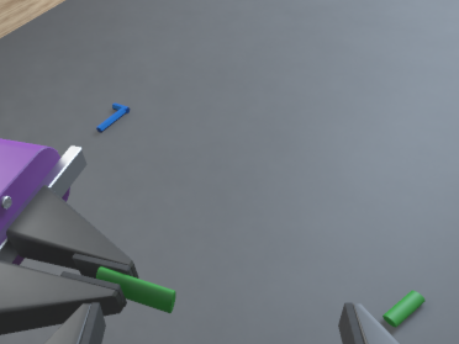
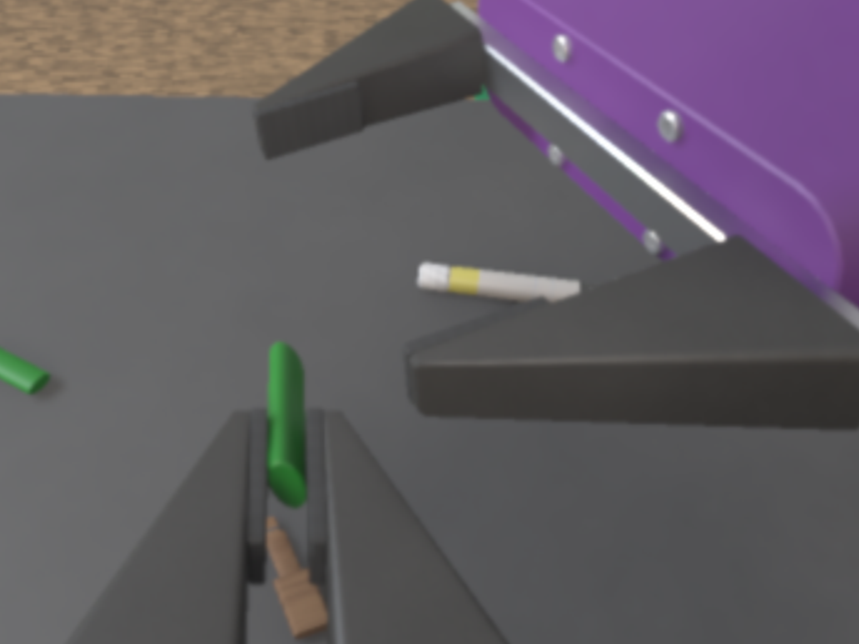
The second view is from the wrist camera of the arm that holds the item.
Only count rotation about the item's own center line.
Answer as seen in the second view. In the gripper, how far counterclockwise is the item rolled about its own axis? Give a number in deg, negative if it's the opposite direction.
19
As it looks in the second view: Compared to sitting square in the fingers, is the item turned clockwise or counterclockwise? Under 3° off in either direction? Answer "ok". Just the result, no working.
Counterclockwise
